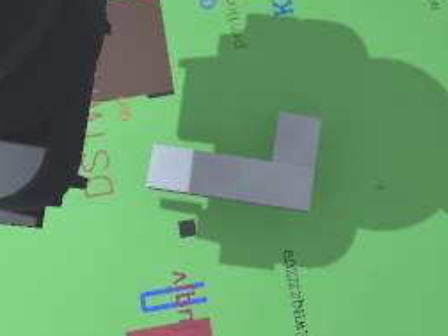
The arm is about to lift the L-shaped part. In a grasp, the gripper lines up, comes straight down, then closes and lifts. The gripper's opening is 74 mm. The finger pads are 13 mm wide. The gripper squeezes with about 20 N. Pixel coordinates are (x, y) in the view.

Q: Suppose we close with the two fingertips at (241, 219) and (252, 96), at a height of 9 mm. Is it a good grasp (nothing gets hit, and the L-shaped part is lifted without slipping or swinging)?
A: Yes.
